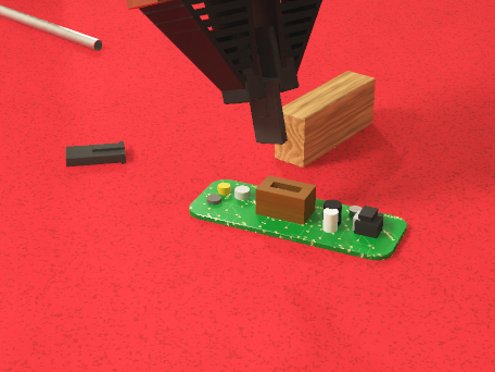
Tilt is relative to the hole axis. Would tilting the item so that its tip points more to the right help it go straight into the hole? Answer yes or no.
no

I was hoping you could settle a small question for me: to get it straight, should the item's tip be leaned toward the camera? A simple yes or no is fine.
No

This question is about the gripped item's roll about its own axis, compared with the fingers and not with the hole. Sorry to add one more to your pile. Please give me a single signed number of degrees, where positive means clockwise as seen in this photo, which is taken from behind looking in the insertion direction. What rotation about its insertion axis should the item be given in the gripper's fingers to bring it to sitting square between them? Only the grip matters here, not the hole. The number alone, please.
17

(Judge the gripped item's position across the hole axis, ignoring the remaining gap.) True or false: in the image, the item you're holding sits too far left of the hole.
True

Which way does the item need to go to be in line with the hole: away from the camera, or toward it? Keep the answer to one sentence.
It needs to go toward the camera.

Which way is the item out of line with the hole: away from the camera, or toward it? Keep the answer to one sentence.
It is out of line away from the camera.
